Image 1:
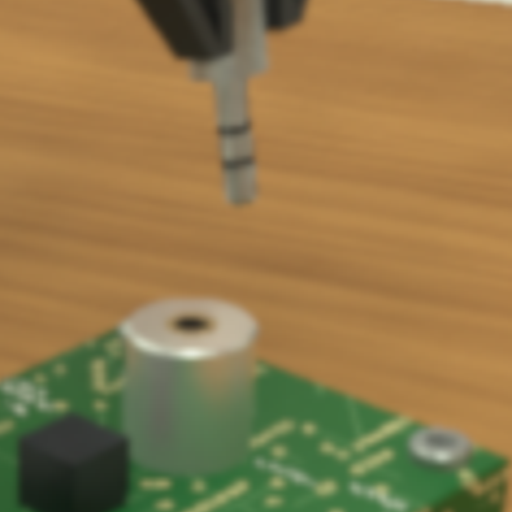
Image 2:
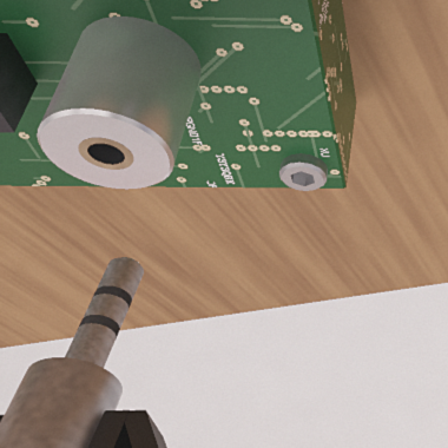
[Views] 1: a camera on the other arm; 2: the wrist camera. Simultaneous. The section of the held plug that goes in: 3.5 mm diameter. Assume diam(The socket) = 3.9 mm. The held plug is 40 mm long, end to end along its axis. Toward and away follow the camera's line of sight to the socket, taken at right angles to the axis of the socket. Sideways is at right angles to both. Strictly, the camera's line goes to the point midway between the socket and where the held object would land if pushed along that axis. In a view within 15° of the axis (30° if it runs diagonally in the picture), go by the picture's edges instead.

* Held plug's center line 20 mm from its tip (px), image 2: (47, 445)
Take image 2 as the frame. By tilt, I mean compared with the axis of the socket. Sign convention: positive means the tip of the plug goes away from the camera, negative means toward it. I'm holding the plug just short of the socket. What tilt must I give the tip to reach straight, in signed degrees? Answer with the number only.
-9
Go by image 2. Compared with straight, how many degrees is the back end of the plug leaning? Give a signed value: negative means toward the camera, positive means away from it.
-9°
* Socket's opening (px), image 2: (106, 153)
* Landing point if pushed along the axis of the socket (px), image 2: (159, 164)
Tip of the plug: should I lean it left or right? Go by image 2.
Left.
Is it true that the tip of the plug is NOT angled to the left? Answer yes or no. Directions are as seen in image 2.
yes
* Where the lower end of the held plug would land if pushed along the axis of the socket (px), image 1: (236, 314)
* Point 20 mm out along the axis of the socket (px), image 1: (197, 151)
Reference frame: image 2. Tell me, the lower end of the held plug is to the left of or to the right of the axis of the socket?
Right
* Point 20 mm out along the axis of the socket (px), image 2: (46, 315)
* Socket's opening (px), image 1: (191, 324)
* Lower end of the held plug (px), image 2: (127, 264)
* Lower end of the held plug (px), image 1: (242, 201)
